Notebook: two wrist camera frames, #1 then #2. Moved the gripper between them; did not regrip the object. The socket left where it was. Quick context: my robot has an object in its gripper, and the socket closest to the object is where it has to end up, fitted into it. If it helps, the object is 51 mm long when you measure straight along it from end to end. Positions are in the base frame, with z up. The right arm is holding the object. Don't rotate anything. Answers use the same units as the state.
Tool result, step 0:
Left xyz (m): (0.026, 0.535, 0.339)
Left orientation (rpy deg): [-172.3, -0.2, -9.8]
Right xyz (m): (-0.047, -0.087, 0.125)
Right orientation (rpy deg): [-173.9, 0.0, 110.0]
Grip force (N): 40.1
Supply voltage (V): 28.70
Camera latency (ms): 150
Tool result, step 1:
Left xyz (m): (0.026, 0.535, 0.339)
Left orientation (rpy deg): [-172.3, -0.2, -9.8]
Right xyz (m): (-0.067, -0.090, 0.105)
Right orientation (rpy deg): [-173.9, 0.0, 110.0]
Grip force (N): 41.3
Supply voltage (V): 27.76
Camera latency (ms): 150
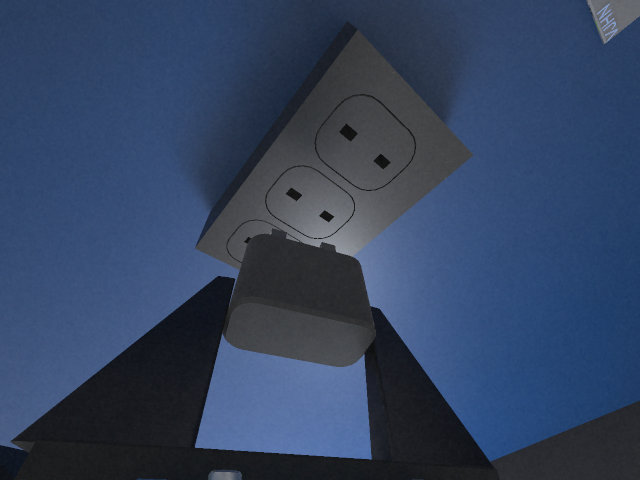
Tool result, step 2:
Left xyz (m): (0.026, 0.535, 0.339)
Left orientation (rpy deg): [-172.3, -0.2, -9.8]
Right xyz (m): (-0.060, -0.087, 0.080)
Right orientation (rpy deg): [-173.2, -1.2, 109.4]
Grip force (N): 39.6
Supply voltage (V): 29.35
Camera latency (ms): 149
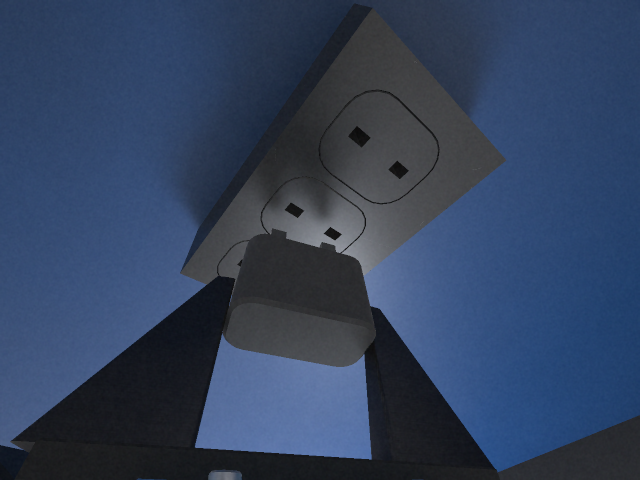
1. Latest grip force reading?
39.6 N
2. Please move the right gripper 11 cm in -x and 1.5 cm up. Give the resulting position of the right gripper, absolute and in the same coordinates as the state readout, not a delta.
(-0.170, -0.087, 0.095)
